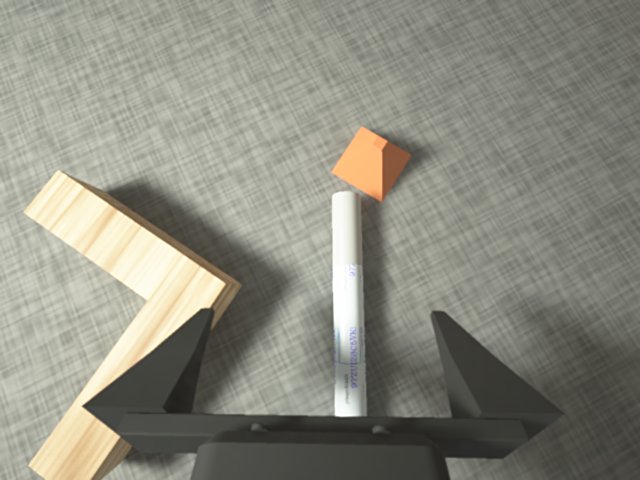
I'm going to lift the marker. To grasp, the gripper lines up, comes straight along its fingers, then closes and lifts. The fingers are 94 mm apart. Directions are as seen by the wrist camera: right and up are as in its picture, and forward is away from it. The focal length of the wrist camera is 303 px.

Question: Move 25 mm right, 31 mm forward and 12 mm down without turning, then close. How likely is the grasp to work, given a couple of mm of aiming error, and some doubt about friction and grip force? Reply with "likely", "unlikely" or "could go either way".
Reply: likely

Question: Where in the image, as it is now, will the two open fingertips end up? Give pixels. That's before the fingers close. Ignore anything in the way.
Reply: [279, 318] and [455, 320]

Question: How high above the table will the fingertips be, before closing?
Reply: 9 mm
